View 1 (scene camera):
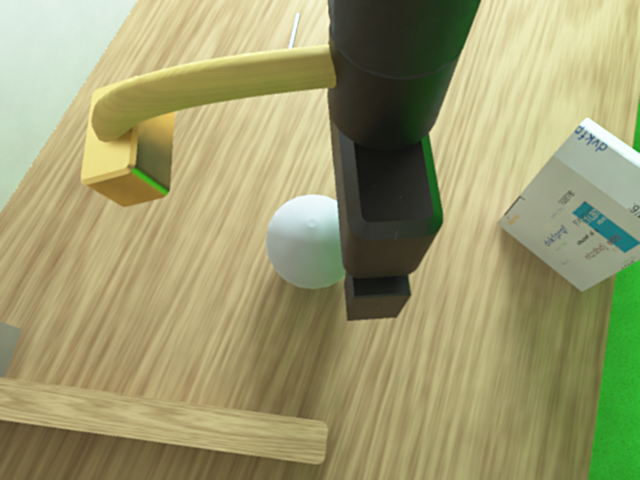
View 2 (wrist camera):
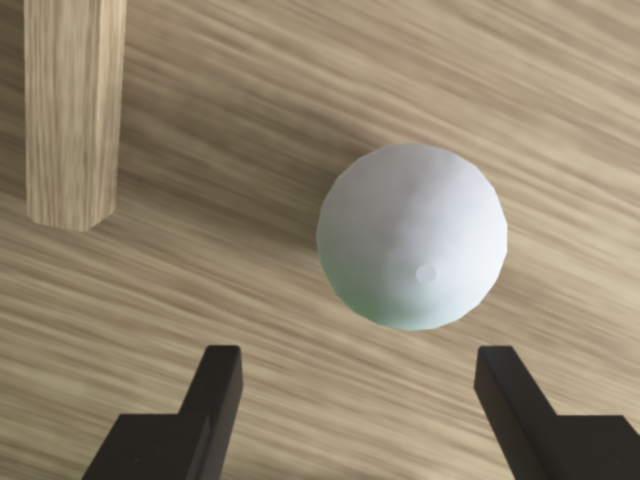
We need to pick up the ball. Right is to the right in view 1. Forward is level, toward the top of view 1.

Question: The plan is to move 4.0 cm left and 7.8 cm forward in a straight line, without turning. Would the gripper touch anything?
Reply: No.
